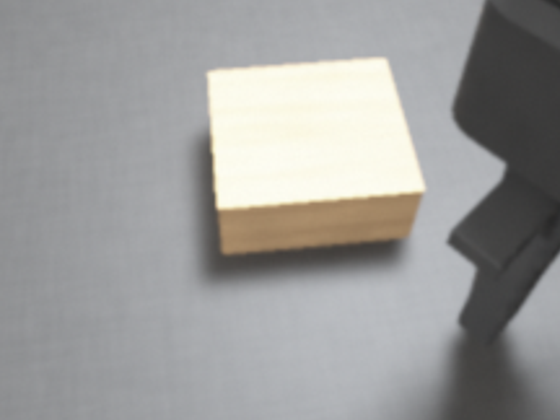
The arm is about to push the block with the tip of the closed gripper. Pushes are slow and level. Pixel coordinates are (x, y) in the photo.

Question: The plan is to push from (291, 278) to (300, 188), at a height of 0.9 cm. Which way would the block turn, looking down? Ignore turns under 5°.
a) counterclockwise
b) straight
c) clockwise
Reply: b
